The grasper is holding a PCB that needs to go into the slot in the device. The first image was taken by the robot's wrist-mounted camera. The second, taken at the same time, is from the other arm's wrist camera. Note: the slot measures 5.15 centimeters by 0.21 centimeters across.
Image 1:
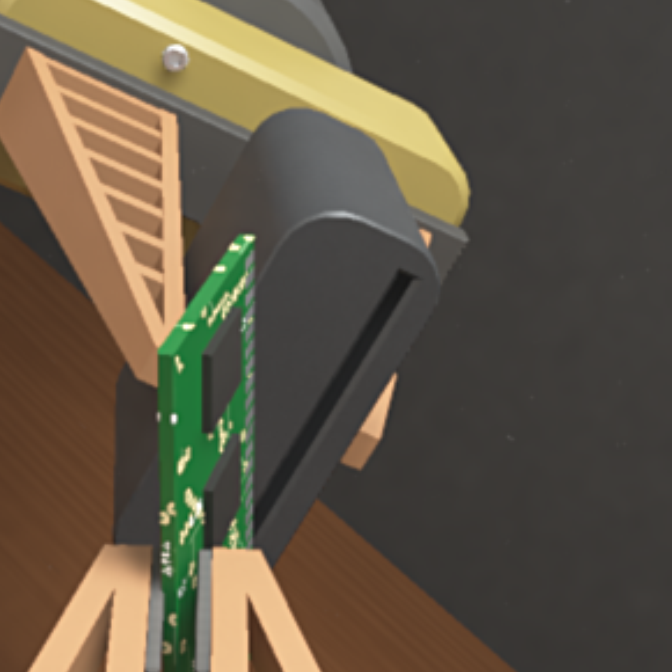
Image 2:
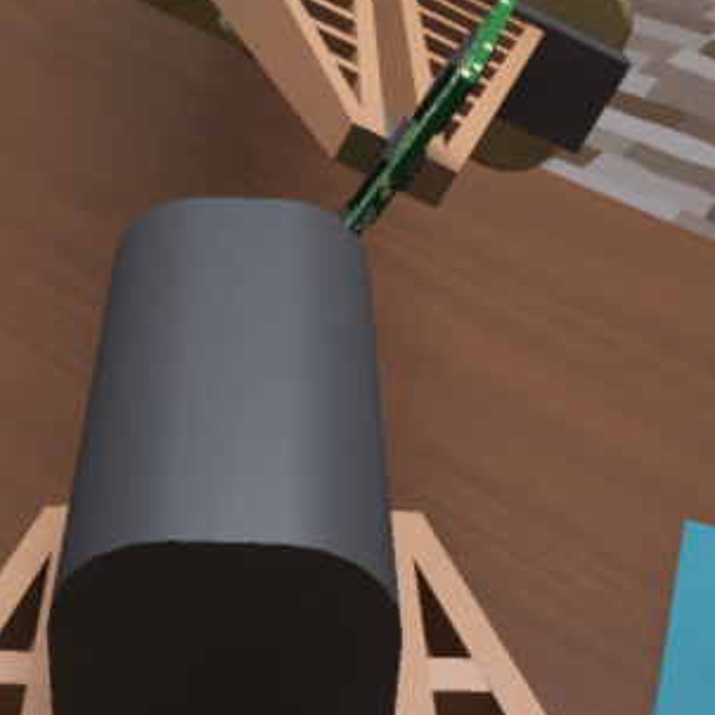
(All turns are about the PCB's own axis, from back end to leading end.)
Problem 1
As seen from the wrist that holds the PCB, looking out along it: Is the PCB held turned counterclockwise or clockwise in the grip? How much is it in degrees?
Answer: 3° counterclockwise

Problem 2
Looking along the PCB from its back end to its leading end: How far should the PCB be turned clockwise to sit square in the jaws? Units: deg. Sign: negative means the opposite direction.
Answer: 3

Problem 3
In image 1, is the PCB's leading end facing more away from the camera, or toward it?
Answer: away

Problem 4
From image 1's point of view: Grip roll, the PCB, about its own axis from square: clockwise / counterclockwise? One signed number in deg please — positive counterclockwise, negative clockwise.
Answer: 3
